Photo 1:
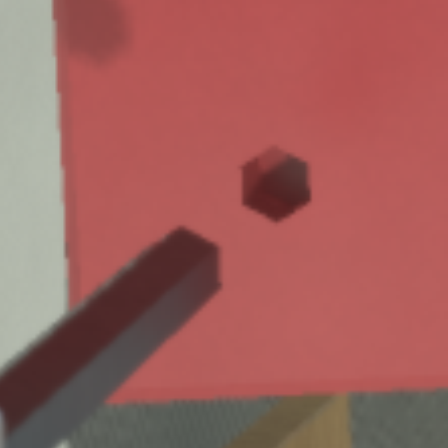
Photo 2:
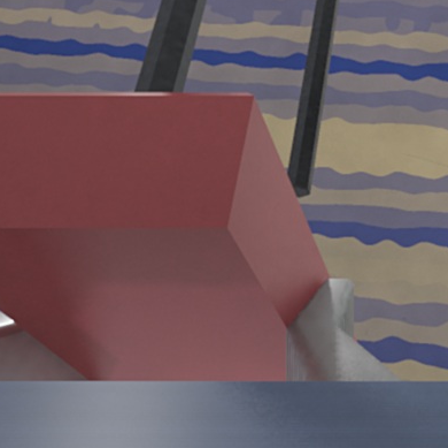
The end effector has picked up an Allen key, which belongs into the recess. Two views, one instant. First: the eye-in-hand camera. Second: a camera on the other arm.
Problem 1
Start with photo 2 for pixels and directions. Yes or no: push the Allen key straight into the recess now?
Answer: Yes. It's lined up and straight, so push it straight in.
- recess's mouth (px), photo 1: [275, 184]
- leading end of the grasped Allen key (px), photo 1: [184, 267]
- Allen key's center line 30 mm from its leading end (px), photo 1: [53, 384]
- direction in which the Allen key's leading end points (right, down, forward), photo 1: [0.02, -0.02, 1.00]
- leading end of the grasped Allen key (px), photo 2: [297, 192]
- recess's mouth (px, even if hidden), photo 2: [273, 342]
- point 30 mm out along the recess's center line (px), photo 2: [297, 189]
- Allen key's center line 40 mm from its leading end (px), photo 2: [323, 30]
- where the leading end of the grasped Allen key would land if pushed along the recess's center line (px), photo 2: [273, 342]
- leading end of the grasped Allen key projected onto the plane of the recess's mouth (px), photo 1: [276, 184]
